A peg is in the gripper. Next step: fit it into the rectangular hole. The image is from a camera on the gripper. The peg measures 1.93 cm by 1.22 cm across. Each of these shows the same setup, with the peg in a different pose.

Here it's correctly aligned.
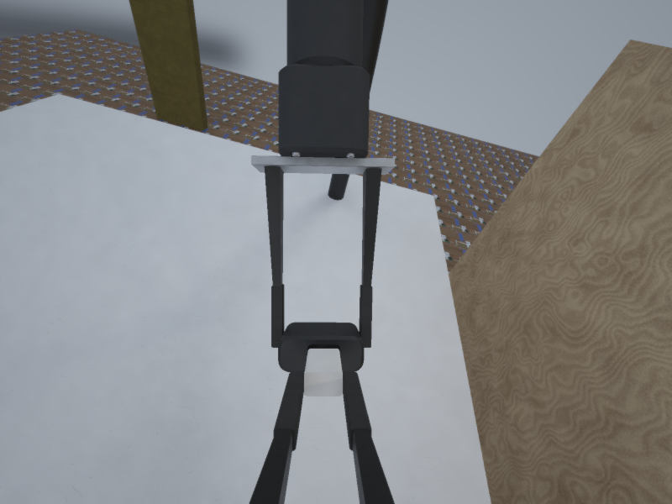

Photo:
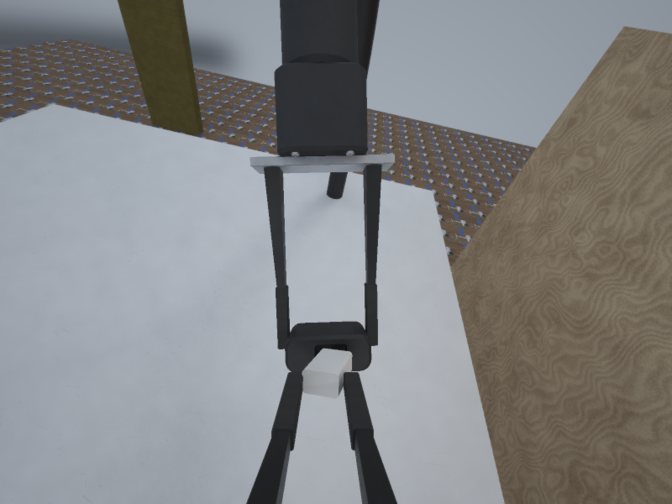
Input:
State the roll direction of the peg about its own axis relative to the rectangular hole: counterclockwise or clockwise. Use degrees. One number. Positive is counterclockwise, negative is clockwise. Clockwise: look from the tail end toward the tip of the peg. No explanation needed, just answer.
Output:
-2
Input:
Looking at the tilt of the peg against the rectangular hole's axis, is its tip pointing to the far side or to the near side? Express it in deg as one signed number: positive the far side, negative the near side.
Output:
3
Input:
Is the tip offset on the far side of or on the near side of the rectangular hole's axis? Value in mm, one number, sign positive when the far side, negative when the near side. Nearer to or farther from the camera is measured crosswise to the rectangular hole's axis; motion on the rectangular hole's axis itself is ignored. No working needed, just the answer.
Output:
1.2
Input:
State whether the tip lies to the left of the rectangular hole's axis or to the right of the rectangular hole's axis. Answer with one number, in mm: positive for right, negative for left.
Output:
3.1
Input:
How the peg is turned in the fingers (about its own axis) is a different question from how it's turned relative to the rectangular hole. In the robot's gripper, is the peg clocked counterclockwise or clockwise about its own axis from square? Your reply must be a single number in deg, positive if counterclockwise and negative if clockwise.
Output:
0
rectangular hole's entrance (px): (331, 354)
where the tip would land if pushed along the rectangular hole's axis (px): (336, 356)
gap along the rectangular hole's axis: 5.3 mm
